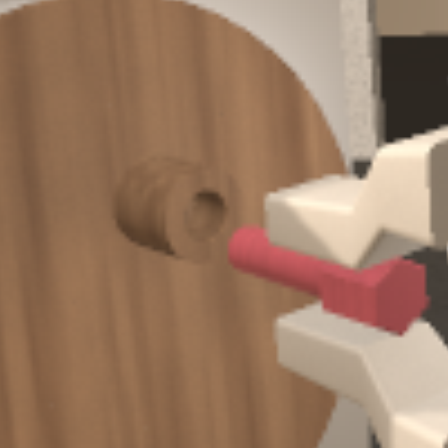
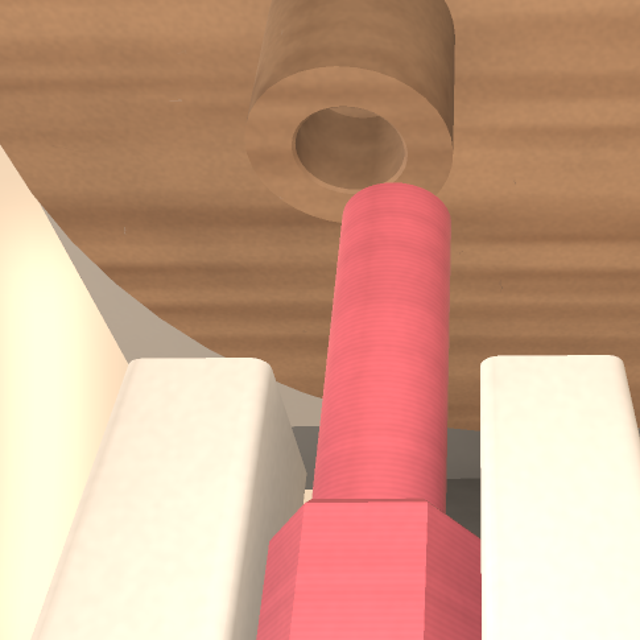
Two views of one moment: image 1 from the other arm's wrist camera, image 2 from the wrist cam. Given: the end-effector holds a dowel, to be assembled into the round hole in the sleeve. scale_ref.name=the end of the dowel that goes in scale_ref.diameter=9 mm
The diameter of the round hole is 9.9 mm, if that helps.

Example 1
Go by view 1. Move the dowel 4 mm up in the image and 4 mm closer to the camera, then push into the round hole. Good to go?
Yes. It's already straight, so go ahead.

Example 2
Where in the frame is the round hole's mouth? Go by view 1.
(205, 216)

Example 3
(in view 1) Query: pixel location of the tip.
(243, 247)

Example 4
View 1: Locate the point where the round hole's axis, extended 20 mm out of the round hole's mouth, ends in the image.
(271, 236)

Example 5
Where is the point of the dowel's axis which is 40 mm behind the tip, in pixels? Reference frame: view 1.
(385, 292)

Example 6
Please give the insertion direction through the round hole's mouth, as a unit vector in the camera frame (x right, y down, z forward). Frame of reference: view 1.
[-0.74, -0.19, 0.65]

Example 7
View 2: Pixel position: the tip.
(397, 212)

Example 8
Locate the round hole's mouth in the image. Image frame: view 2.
(349, 152)

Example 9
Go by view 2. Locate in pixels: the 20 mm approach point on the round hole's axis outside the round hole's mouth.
(330, 328)

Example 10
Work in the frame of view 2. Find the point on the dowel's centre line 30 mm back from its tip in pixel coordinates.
(376, 546)

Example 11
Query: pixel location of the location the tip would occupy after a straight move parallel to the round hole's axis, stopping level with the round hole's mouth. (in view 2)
(402, 139)

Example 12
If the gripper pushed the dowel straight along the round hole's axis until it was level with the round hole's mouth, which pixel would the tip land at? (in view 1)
(214, 238)

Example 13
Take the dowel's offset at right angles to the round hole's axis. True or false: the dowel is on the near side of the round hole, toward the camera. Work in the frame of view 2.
True

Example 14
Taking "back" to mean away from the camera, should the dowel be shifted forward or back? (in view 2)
back
